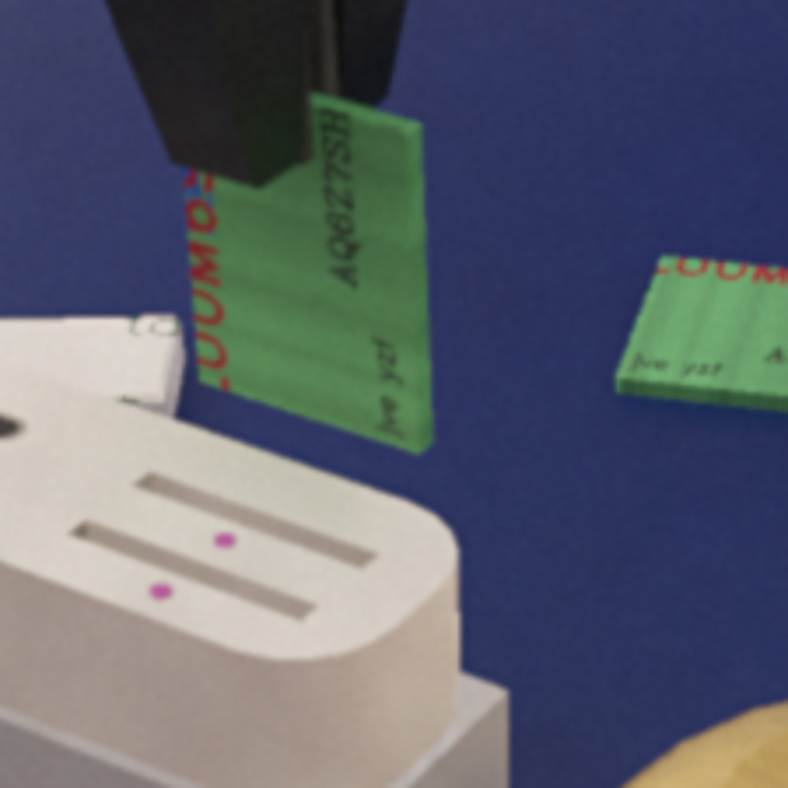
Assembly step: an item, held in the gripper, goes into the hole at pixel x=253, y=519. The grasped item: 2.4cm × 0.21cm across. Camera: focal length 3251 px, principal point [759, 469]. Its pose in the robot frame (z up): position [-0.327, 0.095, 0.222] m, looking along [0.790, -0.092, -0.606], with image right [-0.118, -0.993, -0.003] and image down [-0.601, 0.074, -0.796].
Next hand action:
Move the item 6 mm left and 12 mm towards the camera. Then guide it straight in.
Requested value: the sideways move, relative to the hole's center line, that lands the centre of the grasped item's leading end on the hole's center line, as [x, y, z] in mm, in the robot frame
[-12.5, 5.4, 1.2]
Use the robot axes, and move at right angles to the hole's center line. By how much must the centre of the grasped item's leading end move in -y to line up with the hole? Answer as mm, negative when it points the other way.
-5
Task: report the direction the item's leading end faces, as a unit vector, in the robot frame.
[-0.07, 0.04, -1.00]
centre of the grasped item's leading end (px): [314, 413]
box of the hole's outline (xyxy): [130, 471, 380, 569]
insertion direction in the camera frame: [-0.04, 0.84, 0.54]
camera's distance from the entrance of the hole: 28.7 cm
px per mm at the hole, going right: 11.6
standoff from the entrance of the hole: 3 mm
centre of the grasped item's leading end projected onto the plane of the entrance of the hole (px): [316, 440]
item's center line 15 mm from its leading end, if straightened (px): [308, 268]
